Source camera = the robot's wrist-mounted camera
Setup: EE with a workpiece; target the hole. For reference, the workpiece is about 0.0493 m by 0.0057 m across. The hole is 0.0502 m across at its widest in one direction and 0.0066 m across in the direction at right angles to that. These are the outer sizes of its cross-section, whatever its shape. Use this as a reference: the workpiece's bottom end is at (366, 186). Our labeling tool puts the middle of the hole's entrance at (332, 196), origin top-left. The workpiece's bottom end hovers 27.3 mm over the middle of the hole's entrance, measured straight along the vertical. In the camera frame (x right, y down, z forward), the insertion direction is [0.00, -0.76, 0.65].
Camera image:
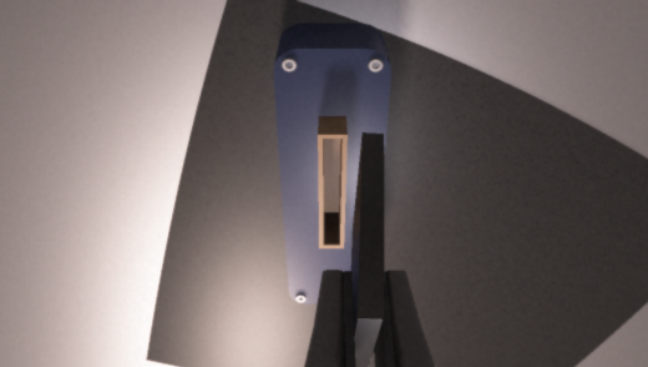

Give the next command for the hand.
Tilt the workpiece's back end 4° right and 17° to the near side, pivoting on its leading end. Shift the workpiece 11.4 mm left and 25.0 mm to the far side. Then guide it straight in.
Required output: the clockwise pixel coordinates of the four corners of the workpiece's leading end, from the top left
(362, 131), (384, 133), (369, 228), (352, 227)
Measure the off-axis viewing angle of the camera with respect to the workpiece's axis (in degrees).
55°
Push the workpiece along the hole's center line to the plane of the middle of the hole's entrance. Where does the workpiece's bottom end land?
(361, 137)
